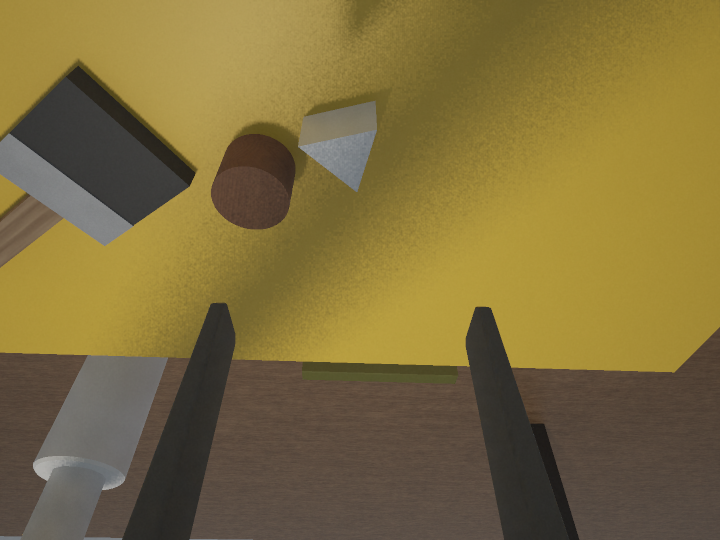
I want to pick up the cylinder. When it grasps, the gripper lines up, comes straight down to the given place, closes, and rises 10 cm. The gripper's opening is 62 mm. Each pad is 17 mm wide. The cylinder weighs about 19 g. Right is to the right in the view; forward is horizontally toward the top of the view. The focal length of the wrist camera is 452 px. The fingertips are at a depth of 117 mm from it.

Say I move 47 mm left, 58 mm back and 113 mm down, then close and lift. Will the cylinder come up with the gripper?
No.

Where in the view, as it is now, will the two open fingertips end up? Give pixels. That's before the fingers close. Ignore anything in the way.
[207, 219] and [326, 221]

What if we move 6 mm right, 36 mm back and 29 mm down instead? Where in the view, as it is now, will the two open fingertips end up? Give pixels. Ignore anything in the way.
[285, 319] and [456, 321]

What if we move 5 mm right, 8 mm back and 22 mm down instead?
[267, 279] and [469, 282]

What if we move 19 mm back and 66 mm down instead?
[275, 218] and [432, 221]

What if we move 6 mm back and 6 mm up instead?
[231, 352] and [470, 355]

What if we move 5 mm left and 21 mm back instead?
[227, 364] and [439, 367]

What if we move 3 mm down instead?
[233, 312] and [468, 315]

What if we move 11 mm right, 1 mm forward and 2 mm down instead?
[273, 312] and [510, 315]

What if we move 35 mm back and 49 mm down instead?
[274, 277] and [433, 279]
